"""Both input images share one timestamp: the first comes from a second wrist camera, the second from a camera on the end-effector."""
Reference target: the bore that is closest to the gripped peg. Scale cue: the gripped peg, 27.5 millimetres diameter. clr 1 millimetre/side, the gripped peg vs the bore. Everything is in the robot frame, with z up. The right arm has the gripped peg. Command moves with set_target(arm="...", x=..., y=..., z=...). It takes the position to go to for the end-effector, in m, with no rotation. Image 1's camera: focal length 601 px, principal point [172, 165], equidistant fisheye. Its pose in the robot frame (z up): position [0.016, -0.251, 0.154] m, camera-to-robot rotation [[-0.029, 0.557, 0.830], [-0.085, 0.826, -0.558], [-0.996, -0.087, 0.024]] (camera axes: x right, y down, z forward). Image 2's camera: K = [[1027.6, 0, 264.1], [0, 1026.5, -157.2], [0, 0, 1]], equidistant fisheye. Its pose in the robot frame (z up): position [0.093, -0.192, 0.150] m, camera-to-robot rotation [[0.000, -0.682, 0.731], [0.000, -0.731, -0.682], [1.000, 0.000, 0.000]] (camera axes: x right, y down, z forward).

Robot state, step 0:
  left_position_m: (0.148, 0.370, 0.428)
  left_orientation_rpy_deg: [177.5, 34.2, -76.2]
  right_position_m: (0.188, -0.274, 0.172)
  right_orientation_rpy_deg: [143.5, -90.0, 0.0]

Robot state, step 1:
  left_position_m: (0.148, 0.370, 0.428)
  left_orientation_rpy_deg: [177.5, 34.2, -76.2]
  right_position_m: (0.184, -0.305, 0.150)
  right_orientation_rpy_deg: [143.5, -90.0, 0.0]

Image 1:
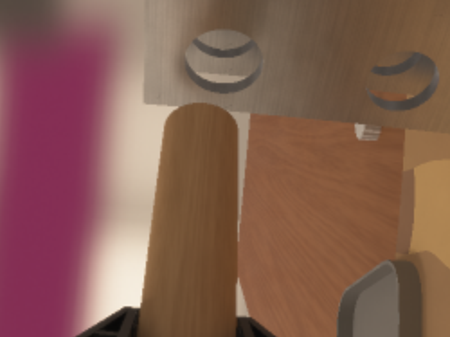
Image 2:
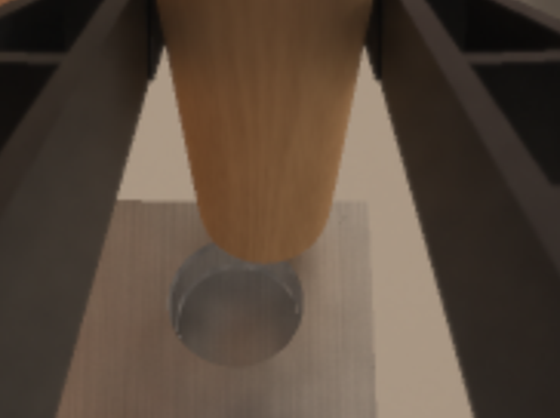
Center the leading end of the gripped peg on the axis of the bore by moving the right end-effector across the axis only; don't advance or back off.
set_target(arm="right", x=0.166, y=-0.308, z=0.144)
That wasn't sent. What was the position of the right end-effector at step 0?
(0.188, -0.274, 0.172)
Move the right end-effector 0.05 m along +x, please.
set_target(arm="right", x=0.234, y=-0.305, z=0.150)
